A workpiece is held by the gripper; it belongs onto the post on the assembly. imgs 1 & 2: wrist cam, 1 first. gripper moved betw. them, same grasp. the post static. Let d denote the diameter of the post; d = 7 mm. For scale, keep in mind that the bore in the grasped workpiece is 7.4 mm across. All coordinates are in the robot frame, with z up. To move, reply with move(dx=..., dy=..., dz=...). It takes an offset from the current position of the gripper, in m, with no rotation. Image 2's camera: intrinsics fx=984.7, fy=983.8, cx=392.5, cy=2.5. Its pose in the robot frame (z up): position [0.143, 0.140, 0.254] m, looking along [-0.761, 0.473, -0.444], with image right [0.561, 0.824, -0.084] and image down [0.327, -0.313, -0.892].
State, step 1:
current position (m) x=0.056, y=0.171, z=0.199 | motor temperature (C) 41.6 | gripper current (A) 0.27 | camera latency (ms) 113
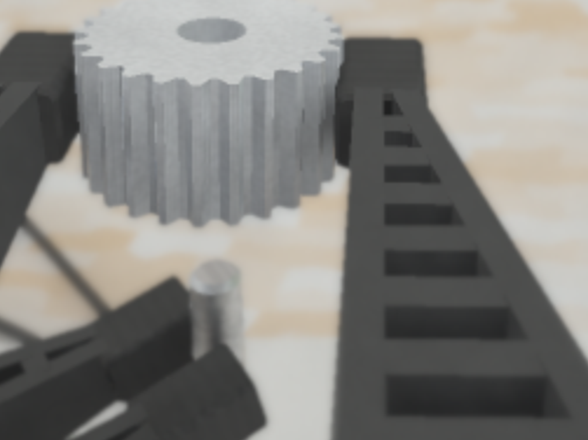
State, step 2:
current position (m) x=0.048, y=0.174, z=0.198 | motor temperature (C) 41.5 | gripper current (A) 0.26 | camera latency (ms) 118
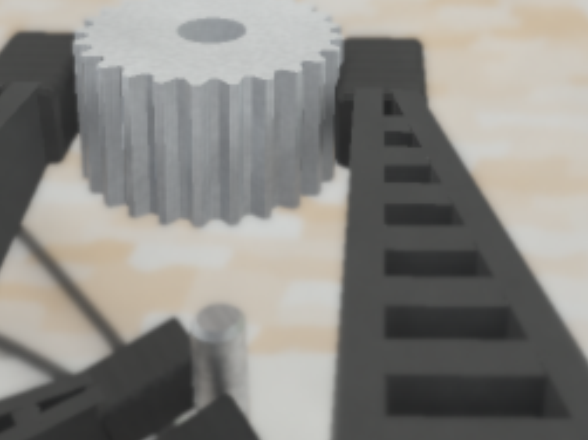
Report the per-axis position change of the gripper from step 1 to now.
x=-0.008, y=0.003, z=-0.001

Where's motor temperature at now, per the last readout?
41.5 C

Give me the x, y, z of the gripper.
x=0.048, y=0.174, z=0.198
